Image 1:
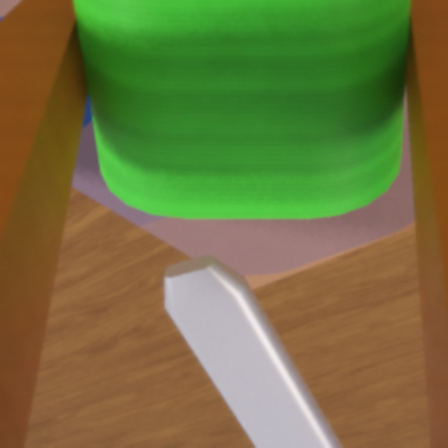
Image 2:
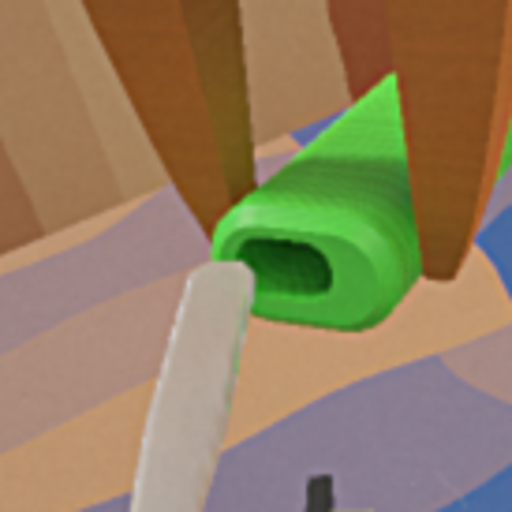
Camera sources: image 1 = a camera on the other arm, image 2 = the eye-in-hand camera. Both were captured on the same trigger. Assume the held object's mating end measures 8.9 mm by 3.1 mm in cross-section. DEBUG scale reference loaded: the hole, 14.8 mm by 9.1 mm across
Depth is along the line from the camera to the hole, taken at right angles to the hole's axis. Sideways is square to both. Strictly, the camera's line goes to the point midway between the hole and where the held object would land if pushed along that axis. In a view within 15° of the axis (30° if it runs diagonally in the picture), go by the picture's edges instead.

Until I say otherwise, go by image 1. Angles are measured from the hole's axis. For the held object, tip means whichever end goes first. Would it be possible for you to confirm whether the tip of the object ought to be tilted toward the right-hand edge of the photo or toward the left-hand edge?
It ought to be tilted toward the right-hand edge.
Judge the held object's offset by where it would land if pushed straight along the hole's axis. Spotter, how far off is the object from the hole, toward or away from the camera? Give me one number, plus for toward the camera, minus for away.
+3 mm
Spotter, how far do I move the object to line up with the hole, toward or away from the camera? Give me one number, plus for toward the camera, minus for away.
-3 mm
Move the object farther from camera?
Yes
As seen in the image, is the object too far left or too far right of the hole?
Too far left
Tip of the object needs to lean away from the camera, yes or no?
No
